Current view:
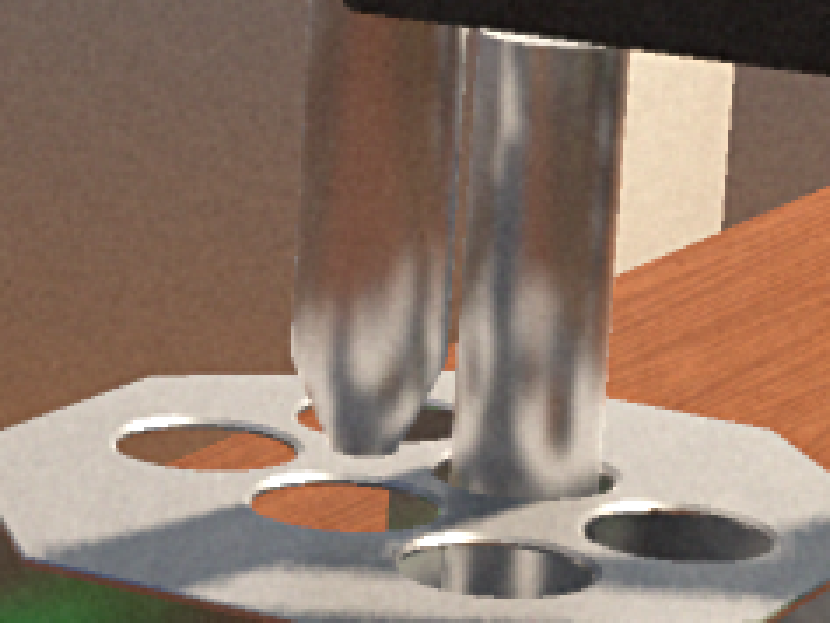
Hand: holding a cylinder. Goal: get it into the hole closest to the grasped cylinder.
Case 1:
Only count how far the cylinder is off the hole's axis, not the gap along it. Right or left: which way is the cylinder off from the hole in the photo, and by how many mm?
Right, 2 mm
